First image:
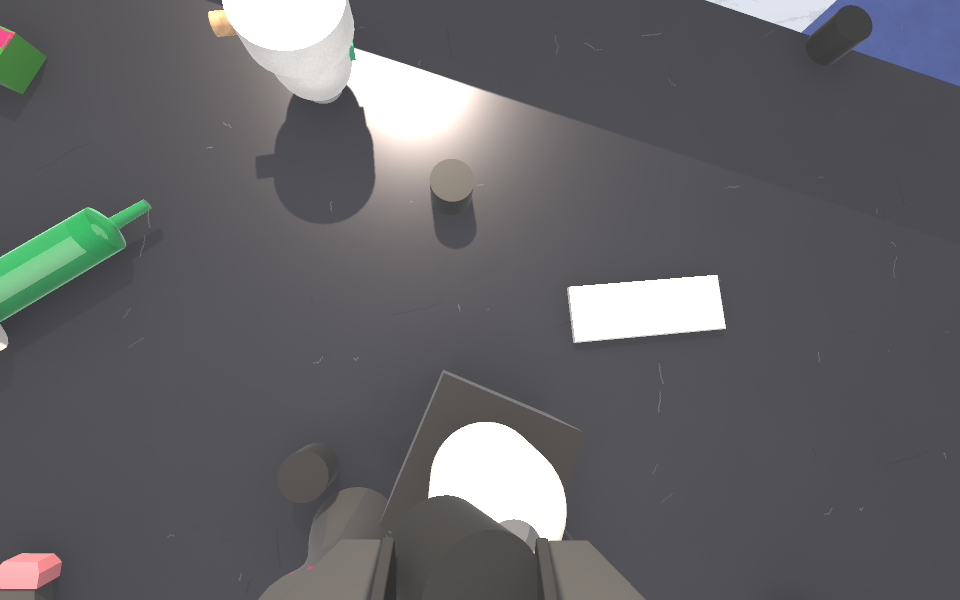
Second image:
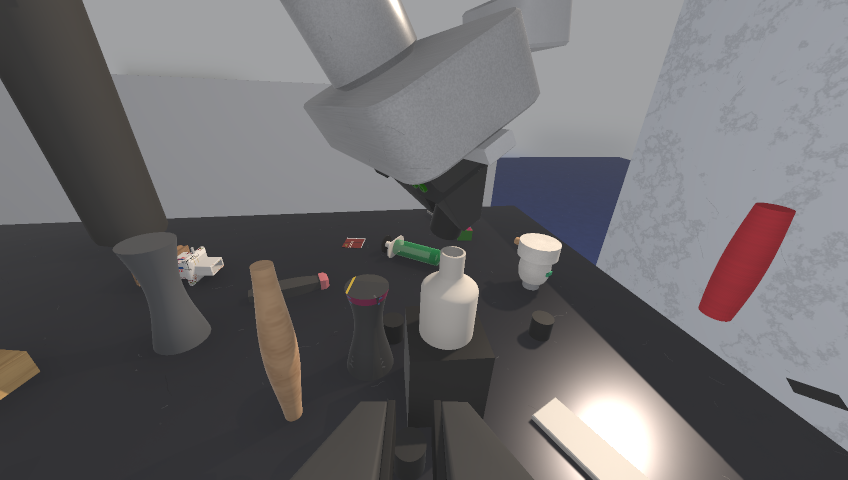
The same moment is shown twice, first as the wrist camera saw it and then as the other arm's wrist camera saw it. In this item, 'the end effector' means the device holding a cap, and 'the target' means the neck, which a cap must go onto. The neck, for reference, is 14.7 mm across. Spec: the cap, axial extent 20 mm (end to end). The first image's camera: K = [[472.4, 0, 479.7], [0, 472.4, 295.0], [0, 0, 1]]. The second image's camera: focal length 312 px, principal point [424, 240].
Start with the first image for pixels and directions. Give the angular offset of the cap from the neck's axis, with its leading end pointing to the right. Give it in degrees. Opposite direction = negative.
-19
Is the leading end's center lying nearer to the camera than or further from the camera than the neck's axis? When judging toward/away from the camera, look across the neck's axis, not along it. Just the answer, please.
nearer
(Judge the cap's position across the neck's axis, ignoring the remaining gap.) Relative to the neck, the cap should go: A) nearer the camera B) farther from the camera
B
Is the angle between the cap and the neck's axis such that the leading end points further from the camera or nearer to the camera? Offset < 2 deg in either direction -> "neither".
nearer
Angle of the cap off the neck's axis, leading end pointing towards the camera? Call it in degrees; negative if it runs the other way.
+4
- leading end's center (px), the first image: [439, 551]
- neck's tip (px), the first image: [512, 551]
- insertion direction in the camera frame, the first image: [-0.08, 0.14, 0.99]
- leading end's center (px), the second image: [445, 229]
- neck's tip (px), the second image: [453, 251]
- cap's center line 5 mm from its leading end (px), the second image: [447, 222]
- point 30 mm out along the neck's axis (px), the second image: [457, 202]
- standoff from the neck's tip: 7.7 mm
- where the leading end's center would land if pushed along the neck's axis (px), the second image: [444, 240]
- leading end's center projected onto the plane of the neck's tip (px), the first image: [439, 535]
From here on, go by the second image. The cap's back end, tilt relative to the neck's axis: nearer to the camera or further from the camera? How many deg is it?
16 deg nearer
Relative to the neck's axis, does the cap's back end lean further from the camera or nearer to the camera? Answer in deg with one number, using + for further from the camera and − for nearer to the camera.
-16
